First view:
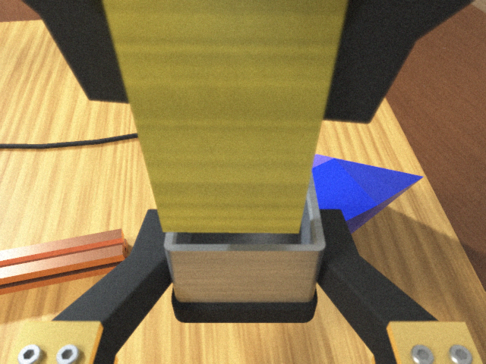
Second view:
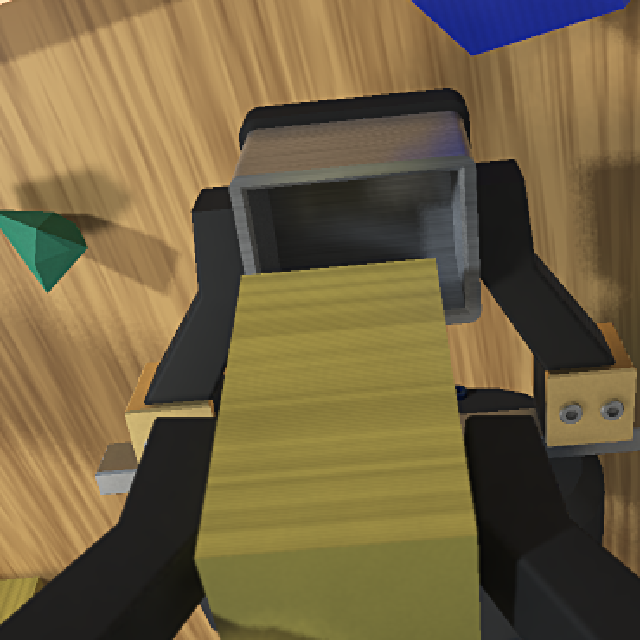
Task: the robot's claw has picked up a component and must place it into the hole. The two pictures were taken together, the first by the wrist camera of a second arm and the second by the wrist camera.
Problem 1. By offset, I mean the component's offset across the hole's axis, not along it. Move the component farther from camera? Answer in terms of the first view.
Yes
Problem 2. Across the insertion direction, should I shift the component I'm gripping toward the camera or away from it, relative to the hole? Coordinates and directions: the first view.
I should shift it away from the camera.
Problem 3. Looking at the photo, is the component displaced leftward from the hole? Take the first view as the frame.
Yes
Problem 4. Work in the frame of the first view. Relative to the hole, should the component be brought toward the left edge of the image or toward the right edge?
It should be brought toward the right edge.
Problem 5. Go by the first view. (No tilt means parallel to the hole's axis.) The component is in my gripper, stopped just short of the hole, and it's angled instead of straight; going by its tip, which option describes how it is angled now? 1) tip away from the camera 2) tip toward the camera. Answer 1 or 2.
1
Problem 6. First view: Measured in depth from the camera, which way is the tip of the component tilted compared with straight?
Away from the camera
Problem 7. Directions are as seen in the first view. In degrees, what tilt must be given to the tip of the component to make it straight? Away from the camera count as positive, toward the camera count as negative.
-5.8°
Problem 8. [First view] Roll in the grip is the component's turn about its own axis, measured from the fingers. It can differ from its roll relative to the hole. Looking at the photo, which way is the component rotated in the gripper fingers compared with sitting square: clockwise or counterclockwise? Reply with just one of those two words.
counterclockwise
